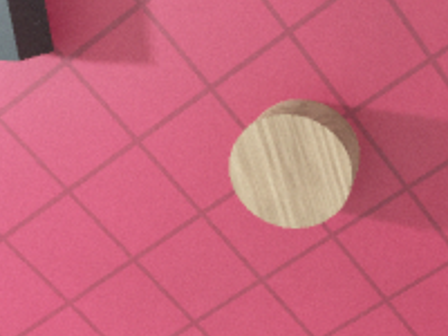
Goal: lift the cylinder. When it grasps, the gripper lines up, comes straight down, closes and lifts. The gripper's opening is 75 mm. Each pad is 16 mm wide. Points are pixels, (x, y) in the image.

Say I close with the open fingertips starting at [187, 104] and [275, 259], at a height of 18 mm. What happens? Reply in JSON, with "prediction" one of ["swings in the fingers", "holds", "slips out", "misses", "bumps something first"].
{"prediction": "slips out"}
